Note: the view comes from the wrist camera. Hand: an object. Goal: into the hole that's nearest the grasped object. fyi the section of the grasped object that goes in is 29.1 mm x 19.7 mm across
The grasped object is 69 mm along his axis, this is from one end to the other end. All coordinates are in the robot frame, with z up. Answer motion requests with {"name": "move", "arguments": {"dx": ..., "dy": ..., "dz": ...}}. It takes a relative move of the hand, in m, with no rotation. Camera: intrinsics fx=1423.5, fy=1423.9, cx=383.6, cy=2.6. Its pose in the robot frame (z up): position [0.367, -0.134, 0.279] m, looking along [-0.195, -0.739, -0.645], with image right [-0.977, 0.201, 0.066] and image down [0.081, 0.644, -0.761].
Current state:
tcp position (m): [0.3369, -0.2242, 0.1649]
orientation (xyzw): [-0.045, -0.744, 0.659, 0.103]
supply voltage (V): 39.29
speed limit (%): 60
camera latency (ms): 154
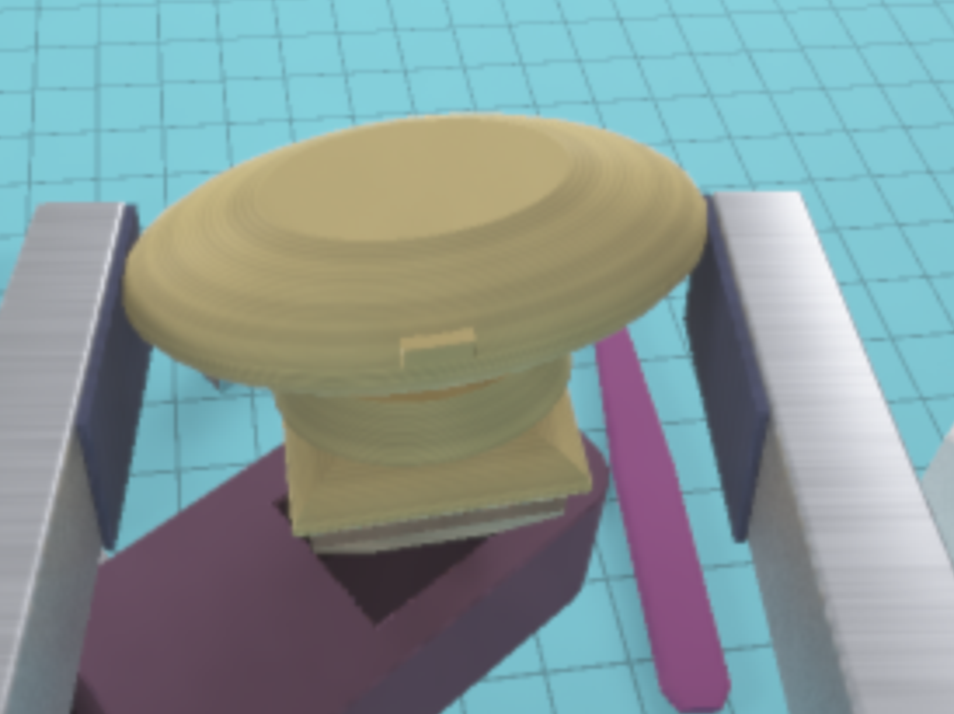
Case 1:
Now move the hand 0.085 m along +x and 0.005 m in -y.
{"name": "move", "arguments": {"dx": 0.0850, "dy": -0.0050, "dz": 0.0000}}
